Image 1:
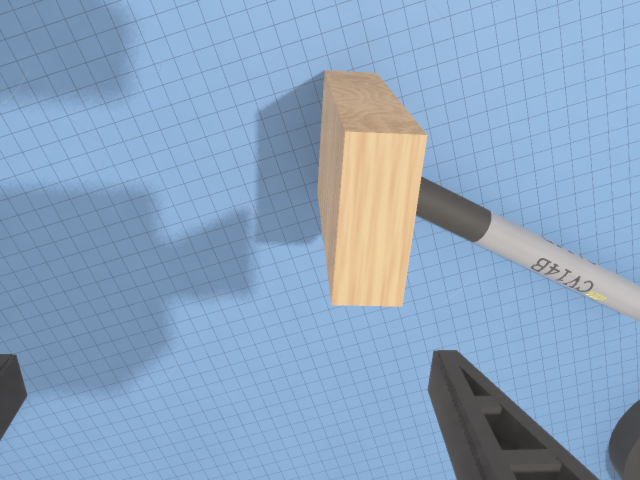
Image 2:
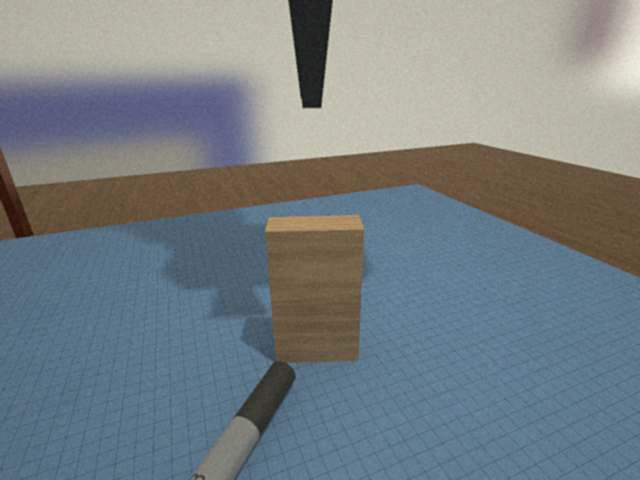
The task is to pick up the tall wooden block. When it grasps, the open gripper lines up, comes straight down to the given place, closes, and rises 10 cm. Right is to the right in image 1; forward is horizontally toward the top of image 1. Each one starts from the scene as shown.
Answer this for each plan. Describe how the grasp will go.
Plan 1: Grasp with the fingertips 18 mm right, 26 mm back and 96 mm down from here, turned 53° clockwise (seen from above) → It slips out as the fingers close.
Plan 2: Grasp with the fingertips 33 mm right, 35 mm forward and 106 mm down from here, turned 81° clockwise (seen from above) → A finger hits the tall wooden block on the way in.
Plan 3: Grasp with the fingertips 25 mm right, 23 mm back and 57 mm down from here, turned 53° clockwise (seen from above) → The fingers miss it, and close on air.
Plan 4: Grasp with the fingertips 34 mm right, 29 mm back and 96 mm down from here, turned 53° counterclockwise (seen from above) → It slips out as the fingers close.
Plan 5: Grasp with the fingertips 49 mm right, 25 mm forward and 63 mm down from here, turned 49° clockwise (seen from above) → It slips out of the fingers as they lift.
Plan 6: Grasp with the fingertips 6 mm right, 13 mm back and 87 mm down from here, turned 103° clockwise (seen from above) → The fingers miss it, and close on air.
